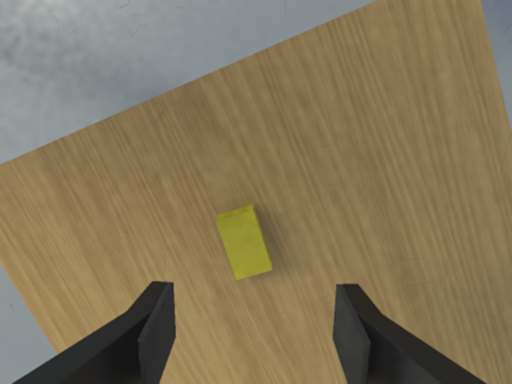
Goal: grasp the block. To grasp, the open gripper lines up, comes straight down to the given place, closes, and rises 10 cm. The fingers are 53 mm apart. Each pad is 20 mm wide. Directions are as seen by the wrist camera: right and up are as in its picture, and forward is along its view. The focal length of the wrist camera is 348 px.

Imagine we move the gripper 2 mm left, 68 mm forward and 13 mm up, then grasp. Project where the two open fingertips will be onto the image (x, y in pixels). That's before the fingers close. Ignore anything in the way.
(201, 241) and (301, 242)

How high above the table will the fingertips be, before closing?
7 mm

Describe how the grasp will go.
It's held firmly, and lifts cleanly.

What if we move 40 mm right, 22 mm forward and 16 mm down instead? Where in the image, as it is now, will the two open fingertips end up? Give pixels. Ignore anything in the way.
(288, 332) and (422, 333)

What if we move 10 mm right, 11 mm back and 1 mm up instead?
(199, 318) and (374, 320)
